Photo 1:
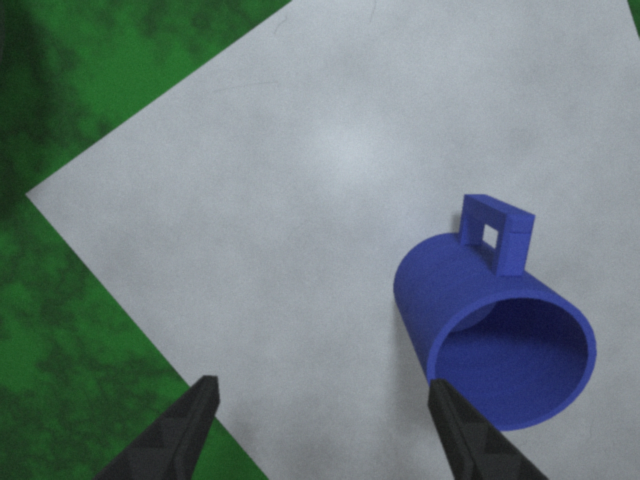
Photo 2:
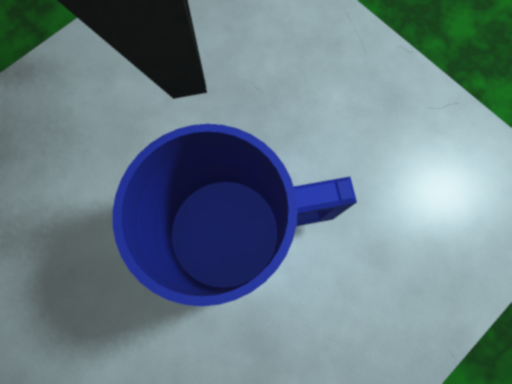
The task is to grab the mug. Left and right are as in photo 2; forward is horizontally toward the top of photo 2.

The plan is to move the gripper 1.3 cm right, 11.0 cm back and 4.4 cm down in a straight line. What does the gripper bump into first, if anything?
The mug
